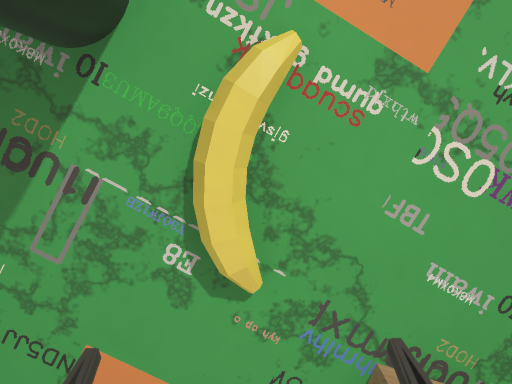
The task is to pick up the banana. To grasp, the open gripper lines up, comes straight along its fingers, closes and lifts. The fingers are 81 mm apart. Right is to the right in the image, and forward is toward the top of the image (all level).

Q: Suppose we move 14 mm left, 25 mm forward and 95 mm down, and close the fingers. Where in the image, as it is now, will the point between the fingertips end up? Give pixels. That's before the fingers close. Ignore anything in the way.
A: (215, 195)

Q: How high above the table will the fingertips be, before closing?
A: 35 mm

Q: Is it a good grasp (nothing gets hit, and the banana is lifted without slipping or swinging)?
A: No.

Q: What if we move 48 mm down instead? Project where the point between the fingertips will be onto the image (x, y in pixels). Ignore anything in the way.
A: (243, 278)

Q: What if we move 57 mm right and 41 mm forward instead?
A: (458, 203)
